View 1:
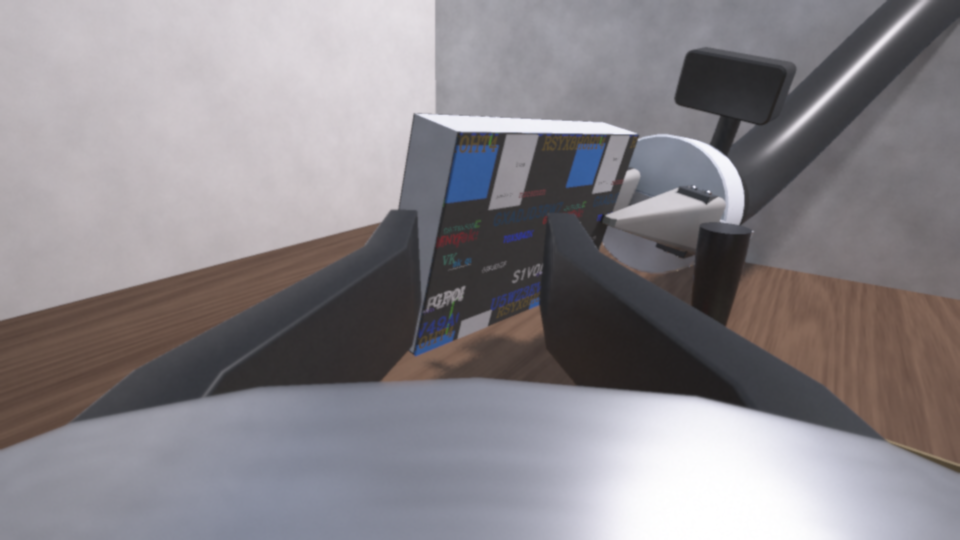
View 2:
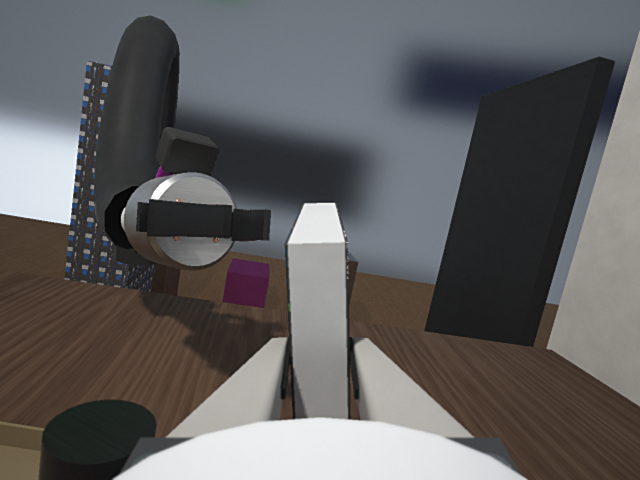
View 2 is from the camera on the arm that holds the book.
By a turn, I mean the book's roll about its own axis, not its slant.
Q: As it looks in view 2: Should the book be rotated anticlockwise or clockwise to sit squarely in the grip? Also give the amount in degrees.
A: clockwise, 2°

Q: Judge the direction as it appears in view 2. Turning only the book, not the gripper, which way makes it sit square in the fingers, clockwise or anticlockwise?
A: clockwise

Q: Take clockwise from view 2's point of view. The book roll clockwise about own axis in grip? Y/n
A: no

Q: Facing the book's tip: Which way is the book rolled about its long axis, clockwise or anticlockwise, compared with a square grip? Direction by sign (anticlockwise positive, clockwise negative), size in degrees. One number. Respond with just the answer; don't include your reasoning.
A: -2
